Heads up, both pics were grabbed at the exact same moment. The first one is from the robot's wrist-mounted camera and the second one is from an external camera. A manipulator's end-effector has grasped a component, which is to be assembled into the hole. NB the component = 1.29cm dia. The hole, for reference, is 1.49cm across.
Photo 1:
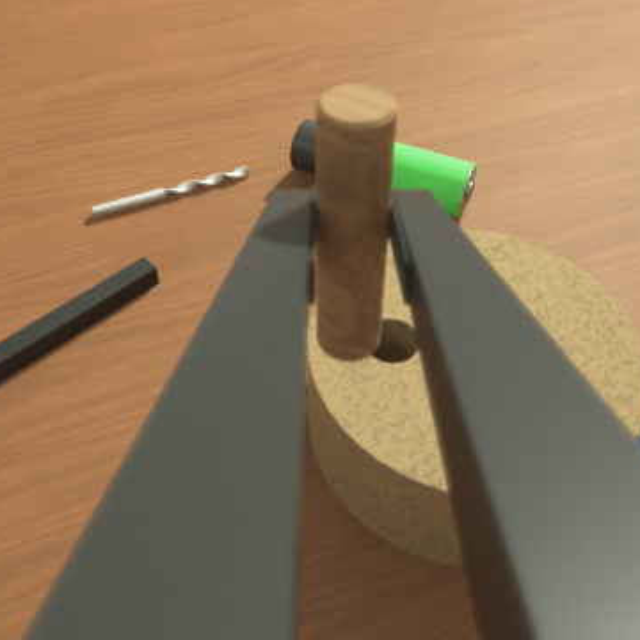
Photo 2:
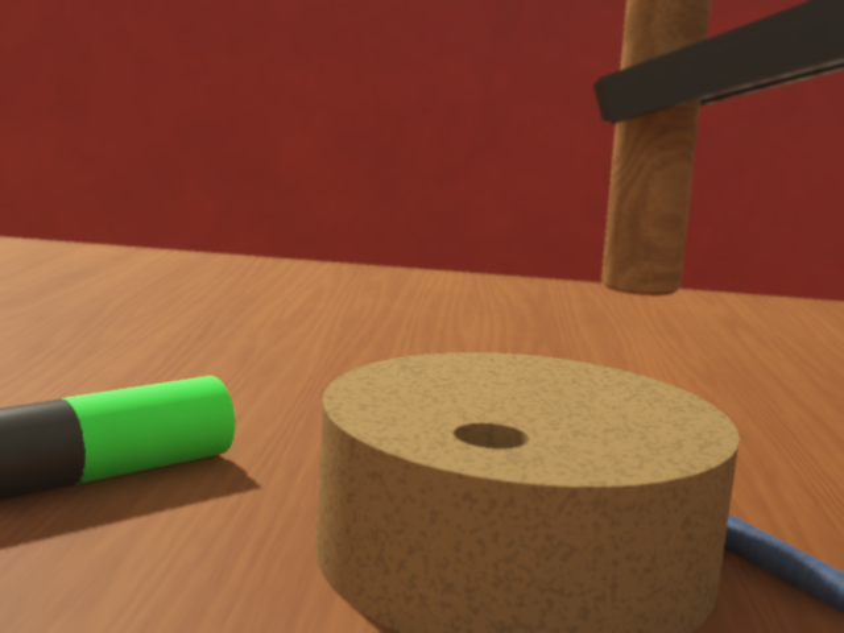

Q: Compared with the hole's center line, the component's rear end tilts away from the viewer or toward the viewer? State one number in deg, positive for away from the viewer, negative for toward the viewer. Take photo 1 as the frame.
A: 1

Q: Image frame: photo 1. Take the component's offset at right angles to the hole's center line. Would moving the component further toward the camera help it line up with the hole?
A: No

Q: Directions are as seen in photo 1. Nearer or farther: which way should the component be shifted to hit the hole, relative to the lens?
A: Farther

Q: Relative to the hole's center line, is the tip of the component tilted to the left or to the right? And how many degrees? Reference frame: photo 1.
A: 0 deg
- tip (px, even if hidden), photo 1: [348, 338]
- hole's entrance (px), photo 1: [391, 340]
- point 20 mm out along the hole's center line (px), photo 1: [396, 288]
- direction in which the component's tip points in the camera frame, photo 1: [0.00, 0.76, 0.65]
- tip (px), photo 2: [640, 288]
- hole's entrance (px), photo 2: [491, 435]
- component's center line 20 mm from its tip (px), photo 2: [652, 168]
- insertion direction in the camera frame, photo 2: [-0.06, 0.97, 0.23]
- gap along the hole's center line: 35.6 mm
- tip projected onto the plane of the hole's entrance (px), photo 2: [617, 488]
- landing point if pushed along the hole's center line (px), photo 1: [344, 436]

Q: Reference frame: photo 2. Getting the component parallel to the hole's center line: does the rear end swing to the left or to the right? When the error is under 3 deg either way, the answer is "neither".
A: neither
